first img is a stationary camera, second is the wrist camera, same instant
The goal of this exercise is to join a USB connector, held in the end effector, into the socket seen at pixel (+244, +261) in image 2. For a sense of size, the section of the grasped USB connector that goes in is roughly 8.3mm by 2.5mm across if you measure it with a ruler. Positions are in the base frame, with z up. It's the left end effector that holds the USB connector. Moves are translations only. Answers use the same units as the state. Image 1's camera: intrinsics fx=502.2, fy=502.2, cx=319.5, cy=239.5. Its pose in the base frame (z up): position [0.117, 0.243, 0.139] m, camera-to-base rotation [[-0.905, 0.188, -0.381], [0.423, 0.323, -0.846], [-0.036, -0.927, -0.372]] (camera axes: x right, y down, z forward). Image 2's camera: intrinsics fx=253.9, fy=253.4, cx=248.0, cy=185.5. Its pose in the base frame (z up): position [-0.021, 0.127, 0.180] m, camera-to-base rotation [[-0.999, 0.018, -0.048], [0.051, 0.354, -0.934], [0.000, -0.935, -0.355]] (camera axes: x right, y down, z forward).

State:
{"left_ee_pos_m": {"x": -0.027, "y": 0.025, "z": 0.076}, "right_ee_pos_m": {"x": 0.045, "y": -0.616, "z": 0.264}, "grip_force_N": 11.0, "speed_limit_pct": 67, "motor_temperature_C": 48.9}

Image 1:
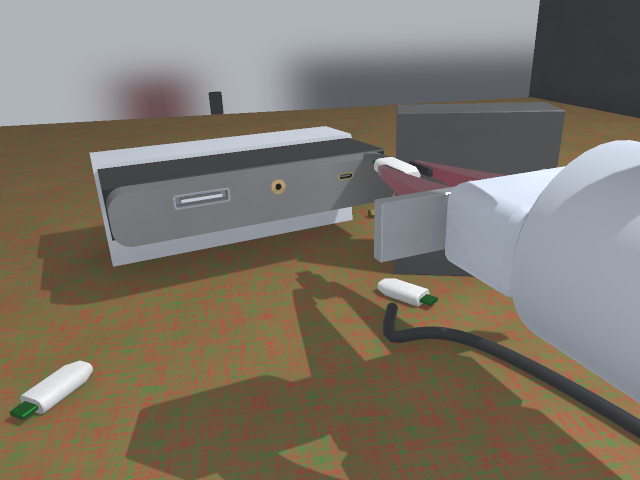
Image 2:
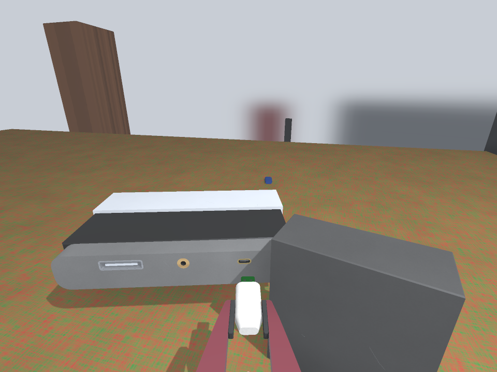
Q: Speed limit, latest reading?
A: 67%
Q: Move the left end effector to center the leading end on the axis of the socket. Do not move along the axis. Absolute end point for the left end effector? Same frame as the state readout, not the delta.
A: {"x": -0.026, "y": 0.025, "z": 0.059}
